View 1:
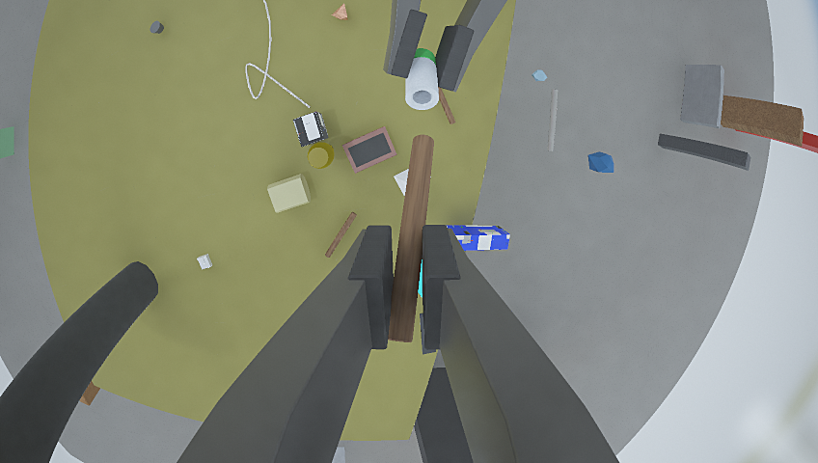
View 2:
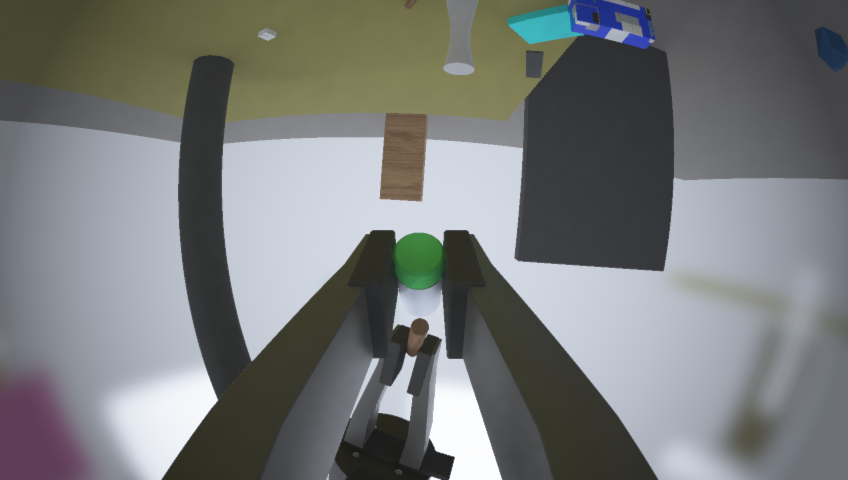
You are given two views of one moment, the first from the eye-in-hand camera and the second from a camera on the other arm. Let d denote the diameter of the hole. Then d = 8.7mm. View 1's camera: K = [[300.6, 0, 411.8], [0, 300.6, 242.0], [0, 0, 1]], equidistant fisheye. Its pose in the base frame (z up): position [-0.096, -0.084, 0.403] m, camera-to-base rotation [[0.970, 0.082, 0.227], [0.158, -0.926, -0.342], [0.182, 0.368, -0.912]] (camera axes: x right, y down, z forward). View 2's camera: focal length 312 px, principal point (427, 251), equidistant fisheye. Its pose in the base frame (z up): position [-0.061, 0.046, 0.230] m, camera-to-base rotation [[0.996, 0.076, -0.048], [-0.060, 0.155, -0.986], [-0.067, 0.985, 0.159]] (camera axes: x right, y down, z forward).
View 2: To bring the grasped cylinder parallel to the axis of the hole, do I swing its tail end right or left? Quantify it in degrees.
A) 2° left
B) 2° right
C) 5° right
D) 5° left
C
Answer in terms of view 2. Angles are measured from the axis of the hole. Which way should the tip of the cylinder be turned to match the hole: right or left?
Left
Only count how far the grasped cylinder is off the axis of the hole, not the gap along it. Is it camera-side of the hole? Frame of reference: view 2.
Yes.
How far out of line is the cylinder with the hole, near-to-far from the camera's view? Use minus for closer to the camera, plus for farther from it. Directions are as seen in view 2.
-2 mm
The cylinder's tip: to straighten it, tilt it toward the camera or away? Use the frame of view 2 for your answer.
Away, by 6°.
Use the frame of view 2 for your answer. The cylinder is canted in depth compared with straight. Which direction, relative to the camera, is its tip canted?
Toward the camera
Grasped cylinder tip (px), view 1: (423, 140)
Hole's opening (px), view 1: (422, 98)
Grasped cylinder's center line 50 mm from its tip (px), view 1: (408, 265)
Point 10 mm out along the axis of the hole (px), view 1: (422, 113)
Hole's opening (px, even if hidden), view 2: (420, 298)
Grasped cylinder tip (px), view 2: (420, 326)
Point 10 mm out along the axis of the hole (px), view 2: (421, 308)
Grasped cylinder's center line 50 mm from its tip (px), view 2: (414, 345)
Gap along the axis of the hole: 28 mm
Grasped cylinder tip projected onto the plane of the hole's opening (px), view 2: (418, 303)
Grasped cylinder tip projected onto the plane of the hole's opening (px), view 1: (422, 94)
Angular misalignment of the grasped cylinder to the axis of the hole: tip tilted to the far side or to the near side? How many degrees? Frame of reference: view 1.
Near side, 3°
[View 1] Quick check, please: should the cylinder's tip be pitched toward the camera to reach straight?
No
